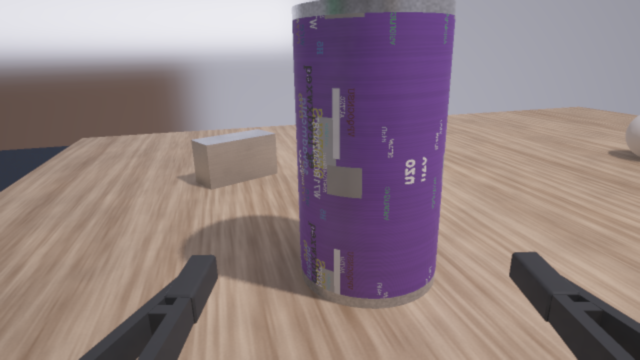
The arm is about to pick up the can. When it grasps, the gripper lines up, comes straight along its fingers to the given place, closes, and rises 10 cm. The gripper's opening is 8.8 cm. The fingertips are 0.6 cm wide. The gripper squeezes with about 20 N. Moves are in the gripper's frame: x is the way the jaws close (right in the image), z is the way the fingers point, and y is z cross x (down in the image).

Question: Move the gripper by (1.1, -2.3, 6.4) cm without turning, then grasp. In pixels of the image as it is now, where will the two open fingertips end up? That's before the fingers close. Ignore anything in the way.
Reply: (276, 144) and (478, 141)

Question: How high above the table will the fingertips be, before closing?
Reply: 6.6 cm

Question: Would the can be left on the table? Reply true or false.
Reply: false

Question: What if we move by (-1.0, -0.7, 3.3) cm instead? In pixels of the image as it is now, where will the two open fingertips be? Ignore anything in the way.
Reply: (211, 206) and (445, 203)

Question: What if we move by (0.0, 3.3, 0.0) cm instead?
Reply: (227, 355) and (496, 354)
